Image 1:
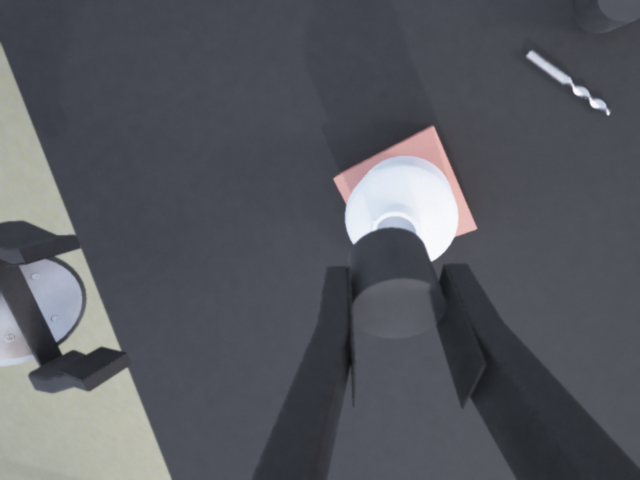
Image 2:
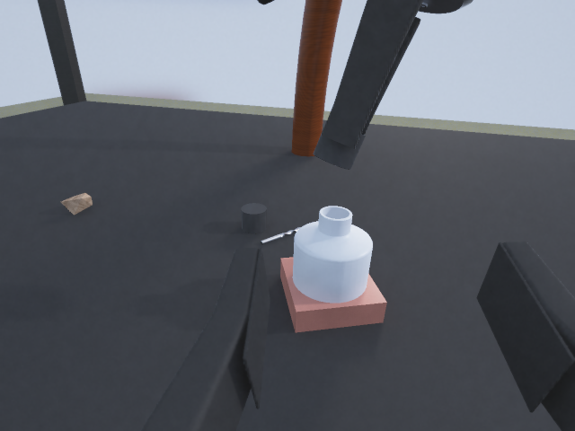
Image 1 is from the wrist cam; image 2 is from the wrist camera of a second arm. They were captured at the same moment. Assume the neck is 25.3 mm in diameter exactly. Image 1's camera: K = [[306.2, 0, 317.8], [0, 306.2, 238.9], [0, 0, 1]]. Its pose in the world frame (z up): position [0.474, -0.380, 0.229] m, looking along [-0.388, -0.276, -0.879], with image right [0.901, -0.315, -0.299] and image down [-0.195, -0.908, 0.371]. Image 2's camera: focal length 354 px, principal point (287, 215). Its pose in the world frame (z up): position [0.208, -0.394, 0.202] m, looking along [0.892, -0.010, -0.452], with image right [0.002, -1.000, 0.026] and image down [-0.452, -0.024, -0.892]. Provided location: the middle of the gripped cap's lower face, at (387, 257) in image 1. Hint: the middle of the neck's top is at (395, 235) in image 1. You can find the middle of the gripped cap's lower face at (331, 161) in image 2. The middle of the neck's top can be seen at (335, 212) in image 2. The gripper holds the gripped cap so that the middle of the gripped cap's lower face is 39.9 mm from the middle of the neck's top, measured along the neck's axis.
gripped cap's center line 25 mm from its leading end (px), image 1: (397, 310)
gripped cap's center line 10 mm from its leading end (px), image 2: (337, 148)
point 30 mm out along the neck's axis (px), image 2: (339, 175)
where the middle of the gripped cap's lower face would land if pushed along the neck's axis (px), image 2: (327, 211)
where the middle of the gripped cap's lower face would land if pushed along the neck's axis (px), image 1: (395, 223)
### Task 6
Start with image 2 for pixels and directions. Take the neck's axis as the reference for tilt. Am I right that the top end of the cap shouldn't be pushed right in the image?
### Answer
Yes
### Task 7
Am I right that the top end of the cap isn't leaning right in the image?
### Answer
No
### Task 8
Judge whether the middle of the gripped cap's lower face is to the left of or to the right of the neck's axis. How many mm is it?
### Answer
left, 6.3 mm
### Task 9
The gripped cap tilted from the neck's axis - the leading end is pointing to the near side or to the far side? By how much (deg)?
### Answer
near side, 11.7°
